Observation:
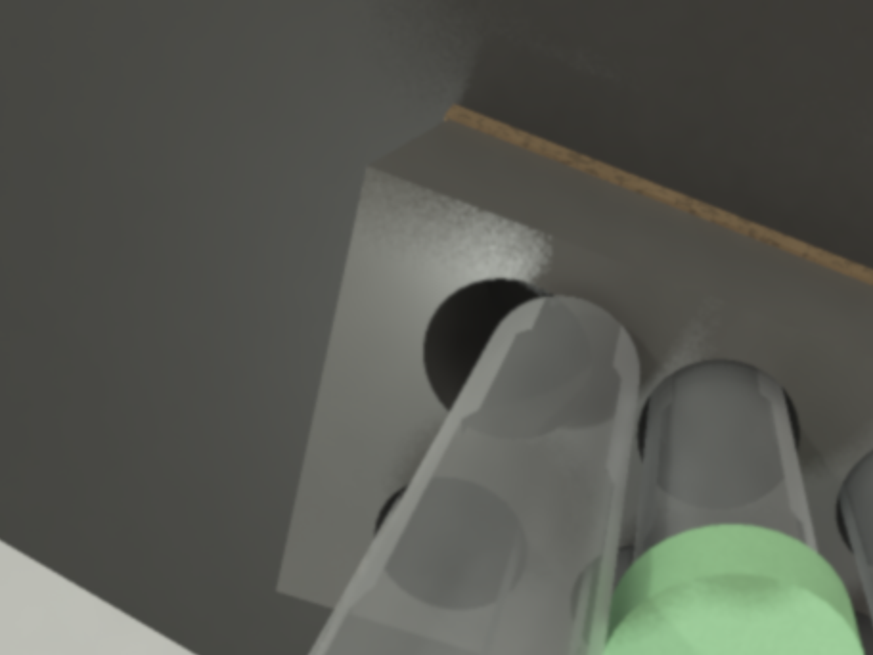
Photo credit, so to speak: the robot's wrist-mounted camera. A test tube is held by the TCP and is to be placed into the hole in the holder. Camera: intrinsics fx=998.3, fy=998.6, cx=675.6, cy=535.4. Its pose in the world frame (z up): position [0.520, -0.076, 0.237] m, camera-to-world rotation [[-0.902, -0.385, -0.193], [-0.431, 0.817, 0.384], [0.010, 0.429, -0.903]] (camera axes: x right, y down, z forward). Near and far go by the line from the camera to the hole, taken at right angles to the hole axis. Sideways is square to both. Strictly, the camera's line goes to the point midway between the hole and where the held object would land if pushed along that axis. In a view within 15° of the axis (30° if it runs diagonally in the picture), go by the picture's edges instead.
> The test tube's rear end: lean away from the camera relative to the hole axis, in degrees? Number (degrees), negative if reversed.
0

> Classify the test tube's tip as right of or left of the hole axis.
Right

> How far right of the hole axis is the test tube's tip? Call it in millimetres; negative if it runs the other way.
9.4

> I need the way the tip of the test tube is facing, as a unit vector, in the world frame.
[0.01, -0.07, -1.00]

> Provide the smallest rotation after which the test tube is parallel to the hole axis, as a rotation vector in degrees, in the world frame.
[0, 0, 0]

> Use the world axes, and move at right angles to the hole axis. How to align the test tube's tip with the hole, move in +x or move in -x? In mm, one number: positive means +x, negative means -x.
9.3

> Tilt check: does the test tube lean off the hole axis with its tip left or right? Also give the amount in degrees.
0 deg

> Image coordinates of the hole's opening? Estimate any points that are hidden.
[507, 362]

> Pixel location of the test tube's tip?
[564, 369]

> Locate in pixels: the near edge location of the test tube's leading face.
[589, 308]

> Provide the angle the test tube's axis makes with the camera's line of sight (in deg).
21 deg

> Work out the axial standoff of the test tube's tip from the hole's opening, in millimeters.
3.4 mm

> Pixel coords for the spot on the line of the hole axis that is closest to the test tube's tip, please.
[504, 368]

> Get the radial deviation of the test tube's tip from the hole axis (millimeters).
10.2 mm
